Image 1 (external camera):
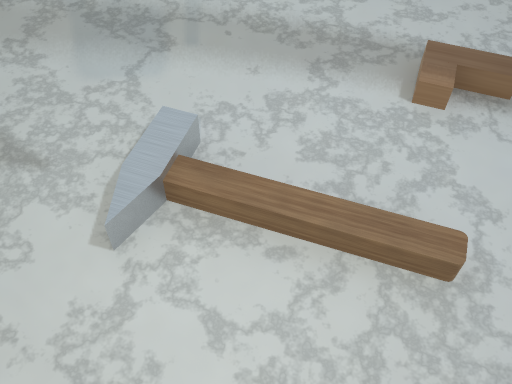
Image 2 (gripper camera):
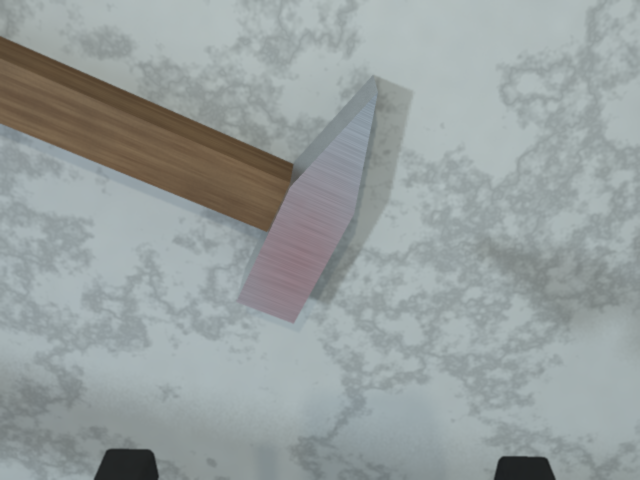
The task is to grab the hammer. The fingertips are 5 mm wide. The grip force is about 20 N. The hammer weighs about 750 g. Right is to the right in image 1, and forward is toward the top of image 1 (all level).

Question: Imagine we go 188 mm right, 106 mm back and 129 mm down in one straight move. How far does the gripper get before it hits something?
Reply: All the way
